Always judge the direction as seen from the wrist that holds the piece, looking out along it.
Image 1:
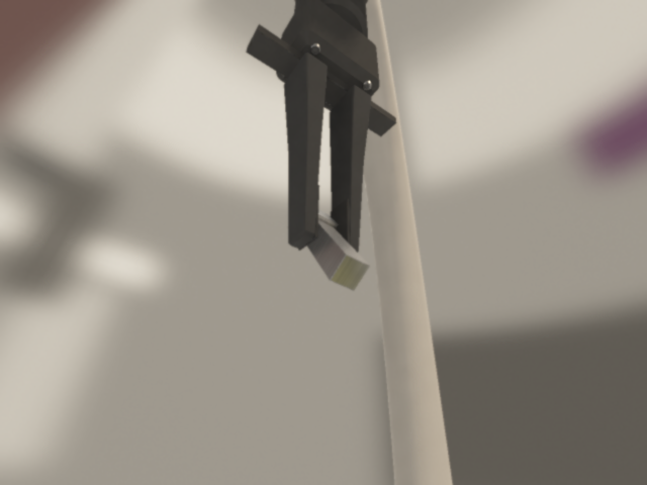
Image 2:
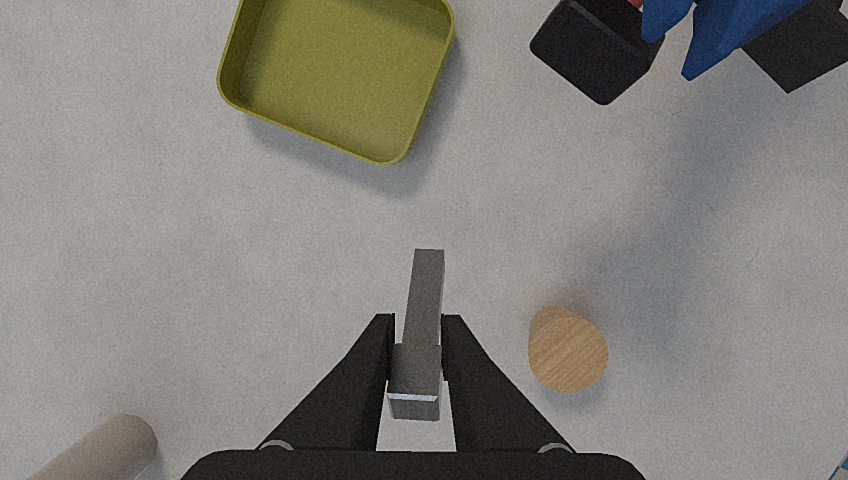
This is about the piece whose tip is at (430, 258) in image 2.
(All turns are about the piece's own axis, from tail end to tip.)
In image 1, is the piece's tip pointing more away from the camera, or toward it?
Toward
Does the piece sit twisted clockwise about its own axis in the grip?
No
